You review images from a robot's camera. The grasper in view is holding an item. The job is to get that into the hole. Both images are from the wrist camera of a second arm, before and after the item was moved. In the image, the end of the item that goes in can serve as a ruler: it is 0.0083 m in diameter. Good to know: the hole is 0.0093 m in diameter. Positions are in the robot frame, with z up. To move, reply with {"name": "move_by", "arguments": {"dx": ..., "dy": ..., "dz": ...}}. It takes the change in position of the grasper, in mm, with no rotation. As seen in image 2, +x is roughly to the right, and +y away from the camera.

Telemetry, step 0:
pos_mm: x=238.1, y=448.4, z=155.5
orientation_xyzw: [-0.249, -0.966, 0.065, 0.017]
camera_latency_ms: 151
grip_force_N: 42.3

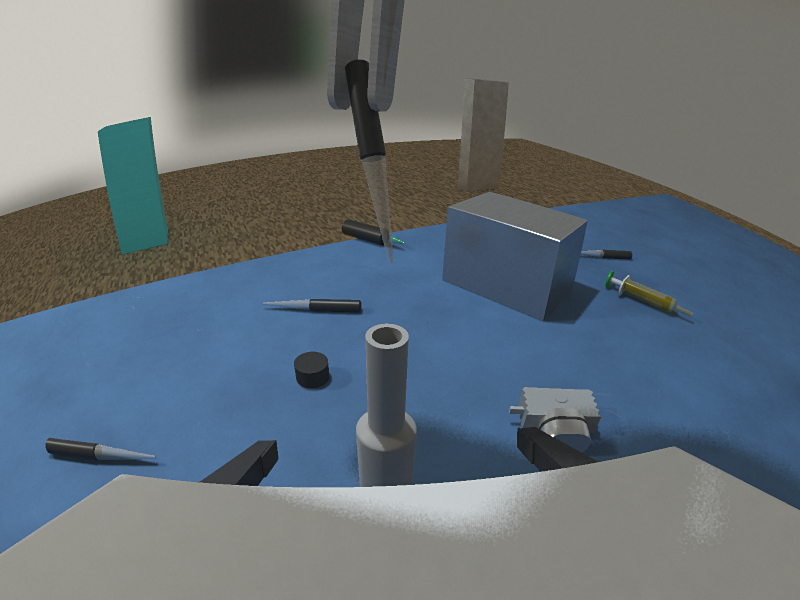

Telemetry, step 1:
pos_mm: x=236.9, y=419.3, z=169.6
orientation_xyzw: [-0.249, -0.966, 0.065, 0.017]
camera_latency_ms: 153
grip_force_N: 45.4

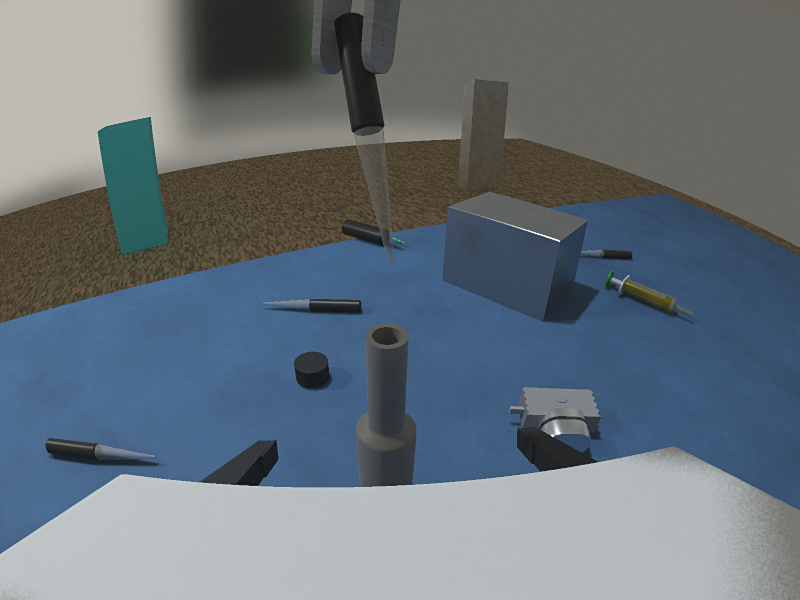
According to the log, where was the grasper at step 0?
x=238.1, y=448.4, z=155.5

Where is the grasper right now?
x=236.9, y=419.3, z=169.6

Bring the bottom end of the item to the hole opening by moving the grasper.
{"name": "move_by", "arguments": {"dx": -0.9, "dy": 1.6, "dz": -25.3}}
